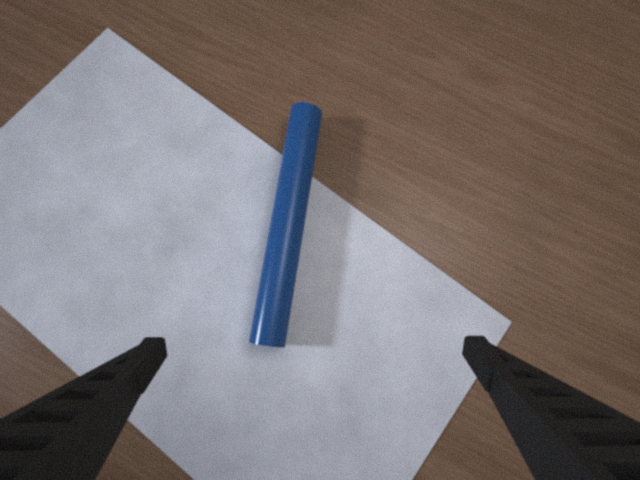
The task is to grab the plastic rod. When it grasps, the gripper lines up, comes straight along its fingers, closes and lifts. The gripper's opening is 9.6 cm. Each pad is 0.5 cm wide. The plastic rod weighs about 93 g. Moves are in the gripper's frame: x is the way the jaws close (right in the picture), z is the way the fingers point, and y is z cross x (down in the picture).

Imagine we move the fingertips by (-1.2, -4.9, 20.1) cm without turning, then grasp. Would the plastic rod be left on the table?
No.
